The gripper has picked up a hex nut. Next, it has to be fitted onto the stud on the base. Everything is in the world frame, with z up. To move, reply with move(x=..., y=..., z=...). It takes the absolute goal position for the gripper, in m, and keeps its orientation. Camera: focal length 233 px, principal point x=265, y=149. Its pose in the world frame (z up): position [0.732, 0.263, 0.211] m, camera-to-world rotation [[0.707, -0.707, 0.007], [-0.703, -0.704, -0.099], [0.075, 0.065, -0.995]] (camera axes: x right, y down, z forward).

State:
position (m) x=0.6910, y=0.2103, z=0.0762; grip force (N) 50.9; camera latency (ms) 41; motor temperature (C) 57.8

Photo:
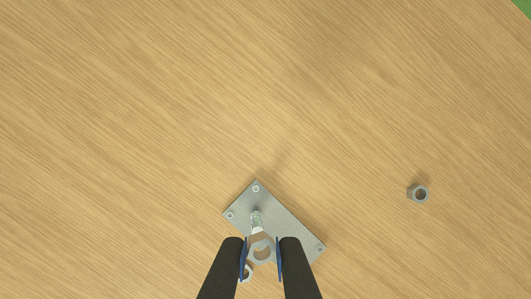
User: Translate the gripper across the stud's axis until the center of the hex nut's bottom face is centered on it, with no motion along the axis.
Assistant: move(x=0.6880, y=0.2070, z=0.0762)
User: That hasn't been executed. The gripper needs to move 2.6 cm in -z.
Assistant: move(x=0.6910, y=0.2103, z=0.0502)
